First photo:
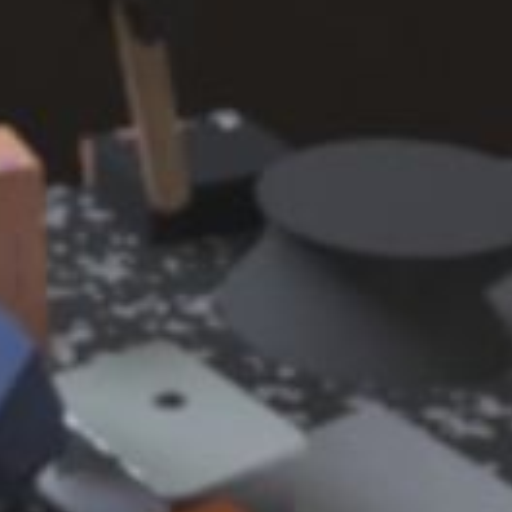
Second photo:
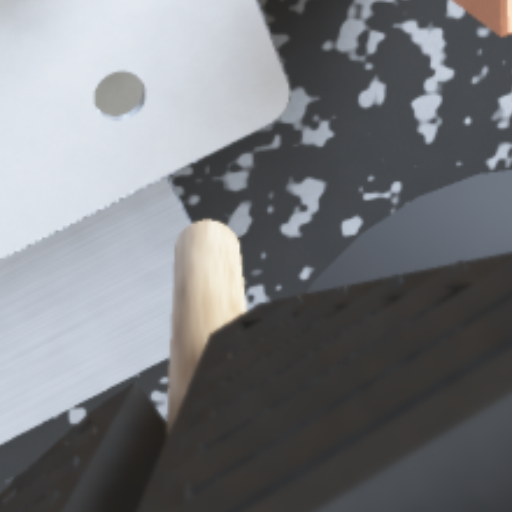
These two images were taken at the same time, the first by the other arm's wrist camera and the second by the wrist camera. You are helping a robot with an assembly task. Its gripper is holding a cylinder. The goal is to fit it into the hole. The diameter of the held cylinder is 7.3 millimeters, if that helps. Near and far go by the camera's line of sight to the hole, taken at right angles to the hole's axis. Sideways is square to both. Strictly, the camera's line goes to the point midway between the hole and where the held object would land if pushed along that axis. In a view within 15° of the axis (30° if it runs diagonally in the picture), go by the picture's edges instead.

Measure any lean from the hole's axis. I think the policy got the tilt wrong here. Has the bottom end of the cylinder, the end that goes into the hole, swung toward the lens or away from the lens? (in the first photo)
away

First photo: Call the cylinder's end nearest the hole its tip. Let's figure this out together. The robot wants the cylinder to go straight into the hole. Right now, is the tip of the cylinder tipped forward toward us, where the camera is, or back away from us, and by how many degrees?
Back away from us, 18 degrees.

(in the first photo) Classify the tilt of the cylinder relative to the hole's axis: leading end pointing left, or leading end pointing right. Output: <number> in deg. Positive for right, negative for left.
8

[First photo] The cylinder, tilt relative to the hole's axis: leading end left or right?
right
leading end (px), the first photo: (169, 197)
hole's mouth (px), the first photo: (169, 400)
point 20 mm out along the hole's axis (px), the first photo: (170, 315)
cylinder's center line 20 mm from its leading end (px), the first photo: (154, 115)
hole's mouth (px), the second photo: (120, 96)
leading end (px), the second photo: (207, 251)
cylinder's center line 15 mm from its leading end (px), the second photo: (208, 297)
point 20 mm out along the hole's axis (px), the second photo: (155, 156)
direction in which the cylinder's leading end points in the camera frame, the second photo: [-0.01, -0.32, 0.95]
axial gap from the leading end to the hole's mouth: 0.0459 m
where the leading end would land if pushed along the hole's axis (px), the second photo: (114, 94)
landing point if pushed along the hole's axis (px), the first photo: (168, 402)

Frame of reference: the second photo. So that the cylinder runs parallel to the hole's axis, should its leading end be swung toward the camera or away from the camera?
toward

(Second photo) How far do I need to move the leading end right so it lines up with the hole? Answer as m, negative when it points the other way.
0.0005
